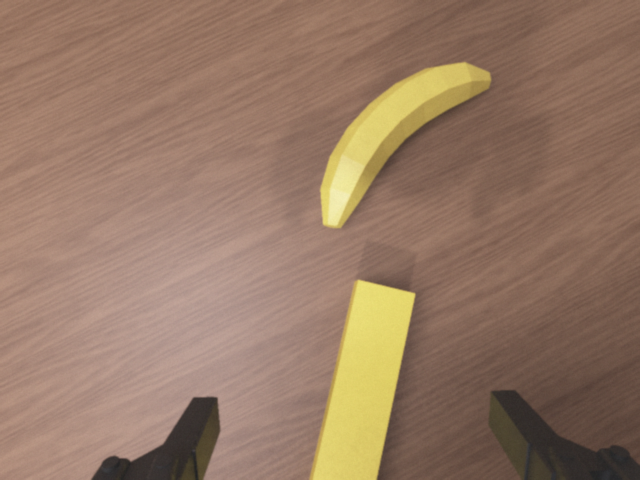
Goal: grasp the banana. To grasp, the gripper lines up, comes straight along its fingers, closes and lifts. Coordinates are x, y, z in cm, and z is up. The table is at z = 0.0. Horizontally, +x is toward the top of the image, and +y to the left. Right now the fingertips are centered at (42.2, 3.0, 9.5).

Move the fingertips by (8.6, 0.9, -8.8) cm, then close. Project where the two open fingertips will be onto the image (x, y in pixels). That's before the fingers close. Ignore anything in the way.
(246, 223) and (408, 219)

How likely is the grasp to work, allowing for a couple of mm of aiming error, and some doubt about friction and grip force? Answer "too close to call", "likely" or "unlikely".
unlikely
